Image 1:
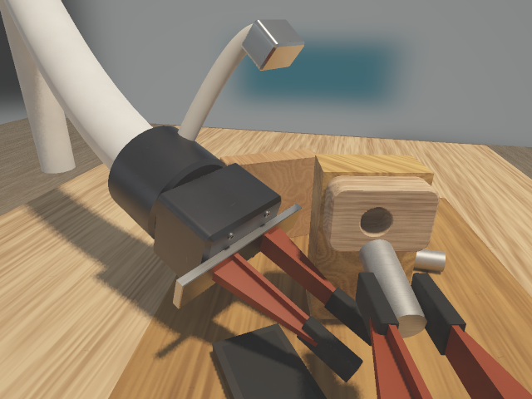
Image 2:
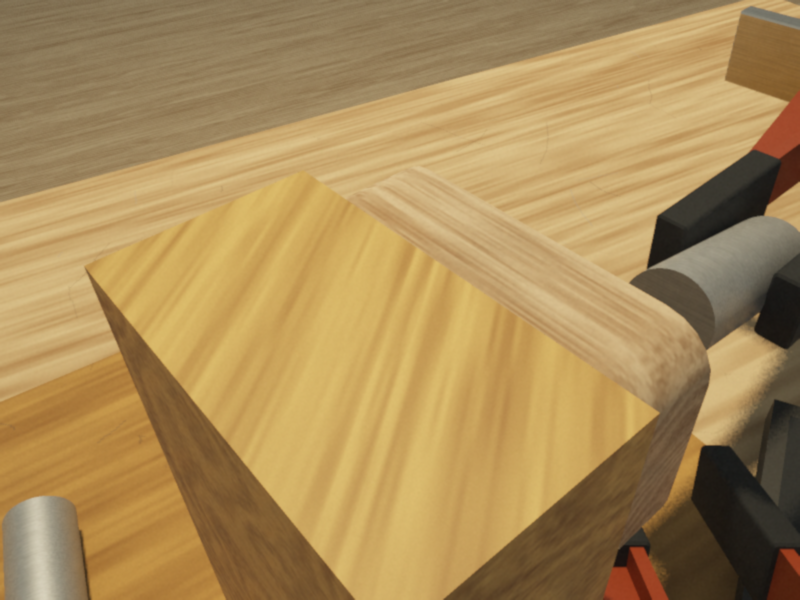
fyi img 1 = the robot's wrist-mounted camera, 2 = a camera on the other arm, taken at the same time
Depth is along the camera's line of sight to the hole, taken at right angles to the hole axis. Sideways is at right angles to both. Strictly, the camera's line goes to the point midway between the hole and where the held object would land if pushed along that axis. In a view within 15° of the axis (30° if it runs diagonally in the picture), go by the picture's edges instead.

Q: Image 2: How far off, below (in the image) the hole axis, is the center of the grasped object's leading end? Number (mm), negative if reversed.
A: 8.3

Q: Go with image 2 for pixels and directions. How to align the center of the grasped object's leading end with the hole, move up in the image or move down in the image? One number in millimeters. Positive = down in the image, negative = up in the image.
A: -8.3

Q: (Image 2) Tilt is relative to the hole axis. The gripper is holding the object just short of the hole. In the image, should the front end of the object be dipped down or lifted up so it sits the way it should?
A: down

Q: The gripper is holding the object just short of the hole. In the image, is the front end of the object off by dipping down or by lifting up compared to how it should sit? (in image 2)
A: up

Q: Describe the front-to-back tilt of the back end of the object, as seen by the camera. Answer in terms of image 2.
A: Leaning away from the camera
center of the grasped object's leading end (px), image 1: [375, 251]
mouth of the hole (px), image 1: [376, 222]
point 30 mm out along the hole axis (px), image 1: [393, 249]
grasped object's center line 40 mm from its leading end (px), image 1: [402, 318]
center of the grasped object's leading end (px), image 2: [665, 316]
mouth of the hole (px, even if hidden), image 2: [545, 341]
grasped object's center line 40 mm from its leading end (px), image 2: [757, 261]
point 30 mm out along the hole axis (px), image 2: [656, 264]
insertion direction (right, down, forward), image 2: [-0.77, 0.44, -0.46]
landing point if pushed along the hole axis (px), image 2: [575, 384]
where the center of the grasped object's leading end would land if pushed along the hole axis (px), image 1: [363, 229]
